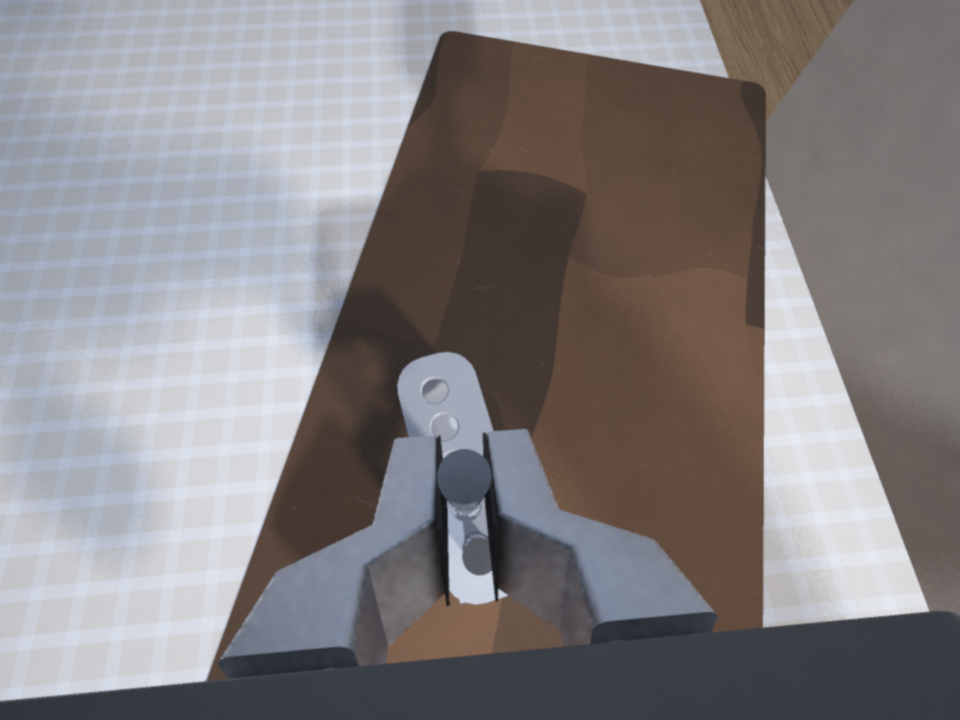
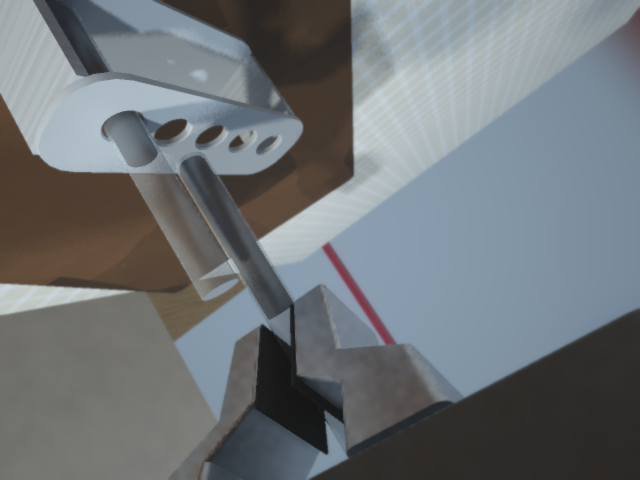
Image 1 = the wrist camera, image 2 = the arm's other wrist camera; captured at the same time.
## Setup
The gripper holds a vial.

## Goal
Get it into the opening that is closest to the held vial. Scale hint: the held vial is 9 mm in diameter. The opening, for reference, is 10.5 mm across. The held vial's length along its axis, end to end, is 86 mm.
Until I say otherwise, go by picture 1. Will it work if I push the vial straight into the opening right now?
Yes. It's lined up and straight, so slide it straight in.

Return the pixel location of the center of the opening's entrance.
(465, 505)

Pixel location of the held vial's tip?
(466, 503)

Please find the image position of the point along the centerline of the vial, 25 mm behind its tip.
(465, 499)

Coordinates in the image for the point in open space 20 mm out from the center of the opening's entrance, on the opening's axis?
(465, 502)

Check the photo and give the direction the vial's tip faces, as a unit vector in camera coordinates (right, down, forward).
[-0.02, 0.35, 0.94]

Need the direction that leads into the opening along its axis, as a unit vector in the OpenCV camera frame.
[-0.02, 0.34, 0.94]

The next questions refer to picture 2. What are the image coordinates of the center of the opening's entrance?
(173, 133)

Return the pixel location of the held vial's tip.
(189, 161)

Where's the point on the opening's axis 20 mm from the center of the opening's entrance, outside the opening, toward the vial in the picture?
(208, 190)

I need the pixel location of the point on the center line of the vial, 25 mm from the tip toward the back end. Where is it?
(235, 236)

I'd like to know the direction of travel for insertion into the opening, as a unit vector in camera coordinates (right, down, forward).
[-0.54, -0.82, 0.18]

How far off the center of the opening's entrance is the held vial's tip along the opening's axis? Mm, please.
9.8 mm

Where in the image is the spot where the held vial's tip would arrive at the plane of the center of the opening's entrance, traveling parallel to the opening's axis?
(172, 133)

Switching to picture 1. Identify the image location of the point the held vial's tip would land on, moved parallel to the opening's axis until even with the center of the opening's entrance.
(466, 505)
